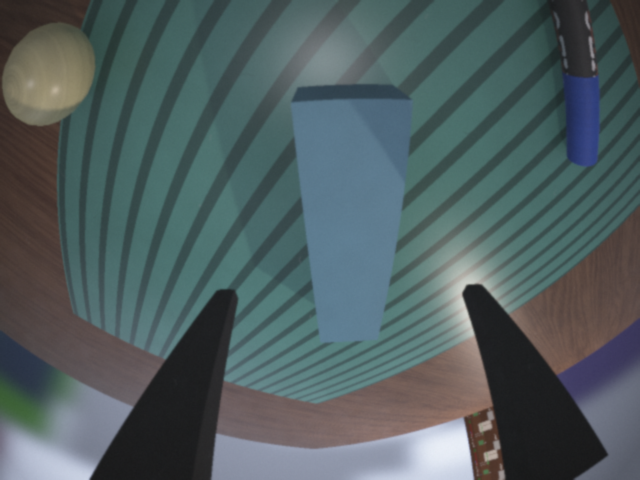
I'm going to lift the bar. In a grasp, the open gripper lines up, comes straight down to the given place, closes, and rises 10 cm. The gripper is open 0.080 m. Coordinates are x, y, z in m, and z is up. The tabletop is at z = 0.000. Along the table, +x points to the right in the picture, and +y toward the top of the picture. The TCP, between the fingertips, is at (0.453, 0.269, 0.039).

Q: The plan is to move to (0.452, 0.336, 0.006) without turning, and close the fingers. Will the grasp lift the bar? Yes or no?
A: No
